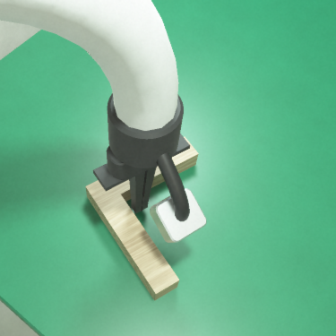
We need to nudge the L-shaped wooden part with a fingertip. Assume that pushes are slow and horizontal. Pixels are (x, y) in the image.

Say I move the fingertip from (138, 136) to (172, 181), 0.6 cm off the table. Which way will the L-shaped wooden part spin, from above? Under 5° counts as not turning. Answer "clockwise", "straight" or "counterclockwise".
clockwise
